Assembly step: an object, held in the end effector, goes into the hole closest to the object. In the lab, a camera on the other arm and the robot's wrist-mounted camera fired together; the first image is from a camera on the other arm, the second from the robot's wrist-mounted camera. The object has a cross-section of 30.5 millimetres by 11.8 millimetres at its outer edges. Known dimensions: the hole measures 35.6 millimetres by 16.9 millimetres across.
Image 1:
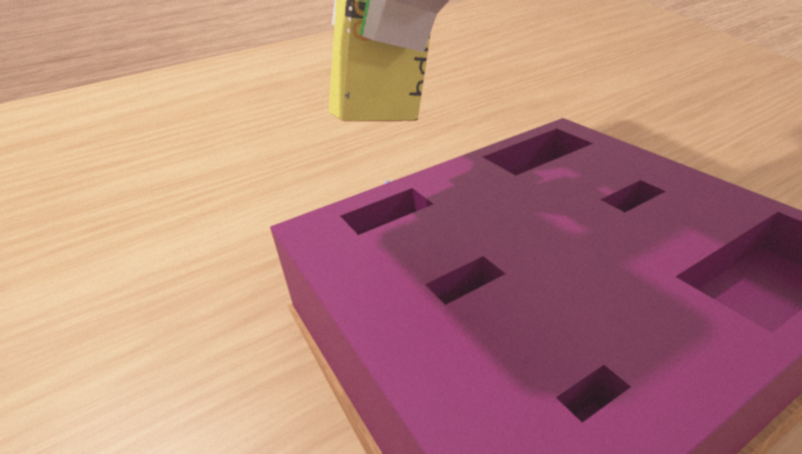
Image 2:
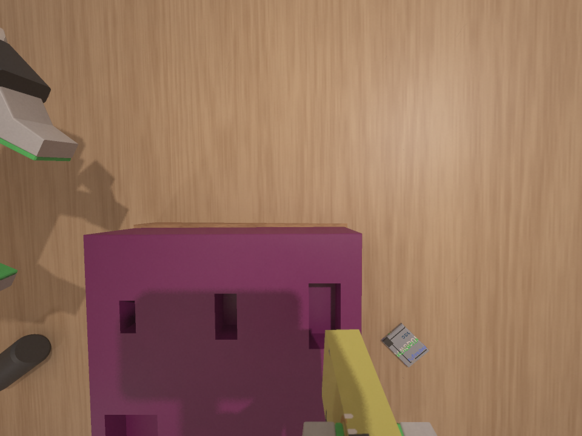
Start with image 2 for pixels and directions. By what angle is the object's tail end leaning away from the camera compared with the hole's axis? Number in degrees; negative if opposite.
15

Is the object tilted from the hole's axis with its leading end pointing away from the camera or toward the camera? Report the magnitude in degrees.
toward, 15 deg

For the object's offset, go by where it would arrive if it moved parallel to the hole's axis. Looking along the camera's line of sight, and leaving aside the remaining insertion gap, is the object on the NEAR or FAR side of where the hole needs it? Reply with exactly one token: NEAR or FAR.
NEAR

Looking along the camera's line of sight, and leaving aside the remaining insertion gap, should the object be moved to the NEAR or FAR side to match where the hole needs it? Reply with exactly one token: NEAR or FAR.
FAR

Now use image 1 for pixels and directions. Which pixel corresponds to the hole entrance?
(387, 210)

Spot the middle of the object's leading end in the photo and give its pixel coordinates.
(374, 117)

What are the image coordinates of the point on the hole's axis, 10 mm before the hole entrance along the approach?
(384, 189)

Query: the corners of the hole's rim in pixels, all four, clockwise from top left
(339, 215), (412, 187), (434, 204), (358, 235)

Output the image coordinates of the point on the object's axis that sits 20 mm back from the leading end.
(380, 59)

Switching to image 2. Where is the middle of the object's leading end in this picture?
(339, 362)

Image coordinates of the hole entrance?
(324, 316)

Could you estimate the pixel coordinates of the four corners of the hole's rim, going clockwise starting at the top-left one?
(308, 283), (340, 283), (340, 349), (308, 349)

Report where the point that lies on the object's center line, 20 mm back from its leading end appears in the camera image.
(353, 420)

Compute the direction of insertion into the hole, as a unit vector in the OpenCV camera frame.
[0.01, -0.04, 1.00]

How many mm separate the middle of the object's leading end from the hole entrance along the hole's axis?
40.7 mm

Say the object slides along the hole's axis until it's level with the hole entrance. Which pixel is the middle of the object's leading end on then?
(324, 314)

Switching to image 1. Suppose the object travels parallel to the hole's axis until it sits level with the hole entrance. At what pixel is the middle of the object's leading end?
(385, 210)
